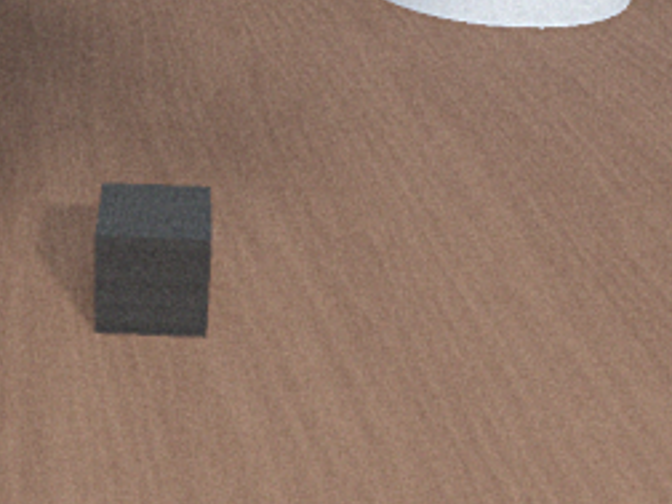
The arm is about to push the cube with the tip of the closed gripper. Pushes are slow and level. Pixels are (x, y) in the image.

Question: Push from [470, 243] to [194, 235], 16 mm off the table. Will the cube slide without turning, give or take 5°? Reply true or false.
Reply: true
